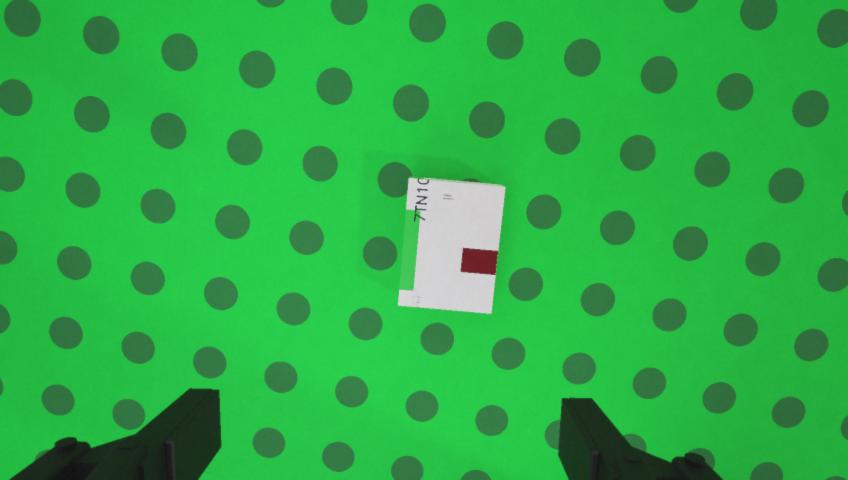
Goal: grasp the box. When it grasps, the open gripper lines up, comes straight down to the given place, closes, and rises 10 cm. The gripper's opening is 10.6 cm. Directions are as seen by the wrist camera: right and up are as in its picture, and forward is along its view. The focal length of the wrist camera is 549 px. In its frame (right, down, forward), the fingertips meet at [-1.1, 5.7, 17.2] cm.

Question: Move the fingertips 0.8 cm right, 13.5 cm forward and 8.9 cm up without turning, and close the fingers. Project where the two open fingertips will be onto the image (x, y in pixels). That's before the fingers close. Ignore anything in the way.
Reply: [325, 180] and [514, 184]

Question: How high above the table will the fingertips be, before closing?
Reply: 1.6 cm

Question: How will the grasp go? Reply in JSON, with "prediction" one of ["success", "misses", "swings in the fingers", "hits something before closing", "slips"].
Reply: {"prediction": "success"}
